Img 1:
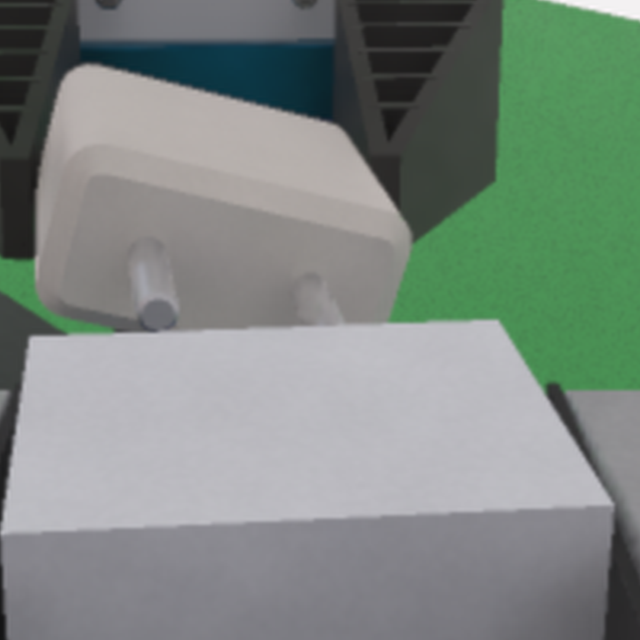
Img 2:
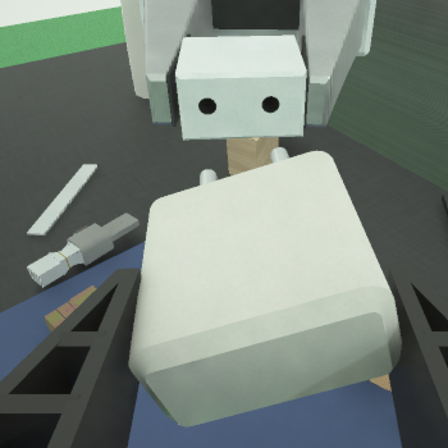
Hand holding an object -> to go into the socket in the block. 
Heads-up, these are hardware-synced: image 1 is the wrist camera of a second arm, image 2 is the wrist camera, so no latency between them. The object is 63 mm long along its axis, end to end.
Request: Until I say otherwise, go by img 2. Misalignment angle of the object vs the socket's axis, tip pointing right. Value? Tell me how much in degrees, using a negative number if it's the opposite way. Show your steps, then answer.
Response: Tip at [243, 164]
50 mm back along its center line: [263, 310]
If it were straight, that would be at [251, 314]
The difference has a component of 12.7 px right
At about 5.72 px/mm, that's 12.7 / 5.72 = 2.2 mm
Its rear end leans asin(2.2 / 50) = 3° that way, so its tip points left
So: -3

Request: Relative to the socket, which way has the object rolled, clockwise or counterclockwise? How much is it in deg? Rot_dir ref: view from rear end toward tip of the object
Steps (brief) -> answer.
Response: Across its tip, its midline runs from [200, 178] to [286, 151]
Matched to the socket, that would run from [197, 167] to [287, 162]
So it's rolled about 16° counterclockwise
So: Counterclockwise, 16°

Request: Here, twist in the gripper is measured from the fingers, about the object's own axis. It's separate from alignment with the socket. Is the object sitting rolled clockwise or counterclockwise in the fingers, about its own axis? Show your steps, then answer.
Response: Across its tip, its midline runs from [200, 178] to [286, 151]
Square in the fingers, that would run from [197, 167] to [287, 162]
So it's rolled about 16° counterclockwise
So: Counterclockwise

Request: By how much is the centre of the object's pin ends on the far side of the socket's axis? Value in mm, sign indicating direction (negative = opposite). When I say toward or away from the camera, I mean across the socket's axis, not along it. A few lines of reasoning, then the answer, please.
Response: Img 2: tip at [243, 164], socket at [239, 105]
Img 1: tip at [248, 334], socket at [278, 431]
Let g be the gap along the axis, d the offset away from img 2's camera, and s the offset to the right in img 2
s ≈ 0.3 mm
In img 2 it looks 14.8 mm out along the axis: 0.42 g + 0.91 d = 14.8
In img 1 it looks 10.3 mm out along the axis: 0.43 g - 0.88 d + 0.19 s = 10.3
Solving: g = 29.4 mm, d = 2.7 mm
So: 2.7

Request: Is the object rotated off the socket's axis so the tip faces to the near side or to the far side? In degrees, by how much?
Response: Far side, 1°

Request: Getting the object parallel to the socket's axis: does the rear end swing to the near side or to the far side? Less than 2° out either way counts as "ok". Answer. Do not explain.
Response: ok
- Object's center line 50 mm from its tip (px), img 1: [202, 190]
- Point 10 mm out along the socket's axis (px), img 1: [267, 384]
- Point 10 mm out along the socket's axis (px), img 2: [239, 120]
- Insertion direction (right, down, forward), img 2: [-0.06, -0.61, 0.79]
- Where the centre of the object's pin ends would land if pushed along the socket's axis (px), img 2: [240, 113]
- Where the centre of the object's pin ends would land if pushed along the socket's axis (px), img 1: [274, 461]
